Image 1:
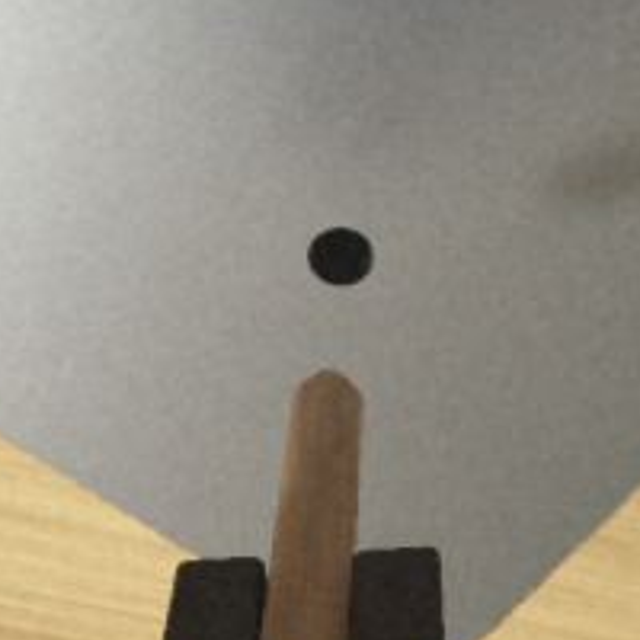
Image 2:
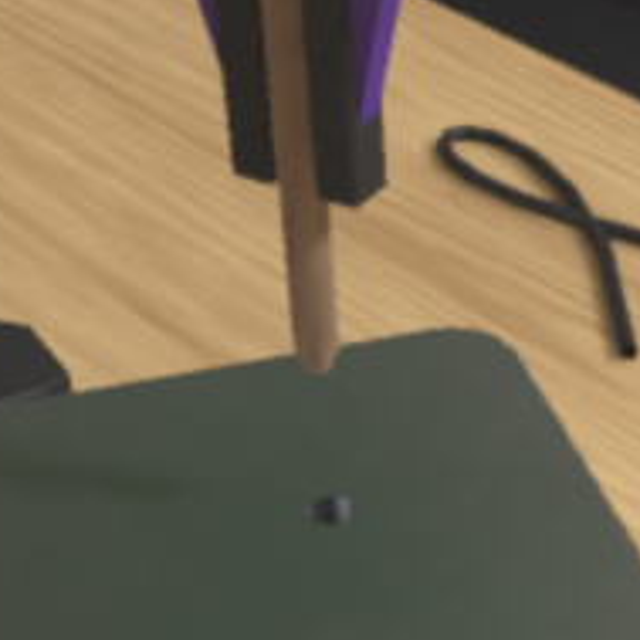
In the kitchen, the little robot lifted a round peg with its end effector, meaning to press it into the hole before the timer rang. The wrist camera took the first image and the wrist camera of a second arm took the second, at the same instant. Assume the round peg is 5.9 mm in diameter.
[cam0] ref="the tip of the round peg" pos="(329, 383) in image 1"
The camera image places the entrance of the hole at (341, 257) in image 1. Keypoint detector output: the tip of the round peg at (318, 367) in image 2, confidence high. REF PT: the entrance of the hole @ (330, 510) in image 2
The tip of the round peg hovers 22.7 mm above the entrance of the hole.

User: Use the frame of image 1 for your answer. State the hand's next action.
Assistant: It's lined up and straight, so guide it straight in.
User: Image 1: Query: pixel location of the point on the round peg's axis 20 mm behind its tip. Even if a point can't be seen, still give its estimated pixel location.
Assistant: (316, 526)
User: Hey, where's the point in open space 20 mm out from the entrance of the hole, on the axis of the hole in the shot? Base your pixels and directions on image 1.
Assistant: (331, 366)
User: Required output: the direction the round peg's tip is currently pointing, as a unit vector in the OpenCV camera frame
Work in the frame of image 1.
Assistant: [-0.08, -0.44, 0.89]
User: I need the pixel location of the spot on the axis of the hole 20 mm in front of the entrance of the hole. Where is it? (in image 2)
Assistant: (319, 385)
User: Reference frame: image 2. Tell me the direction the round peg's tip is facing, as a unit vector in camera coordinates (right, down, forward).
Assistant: [-0.02, 0.76, 0.65]
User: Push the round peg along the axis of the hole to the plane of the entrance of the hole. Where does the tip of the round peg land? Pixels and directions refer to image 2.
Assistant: (331, 510)
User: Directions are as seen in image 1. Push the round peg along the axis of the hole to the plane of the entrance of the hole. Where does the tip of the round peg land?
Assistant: (339, 257)
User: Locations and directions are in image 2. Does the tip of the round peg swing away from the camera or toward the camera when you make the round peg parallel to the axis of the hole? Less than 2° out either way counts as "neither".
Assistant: neither
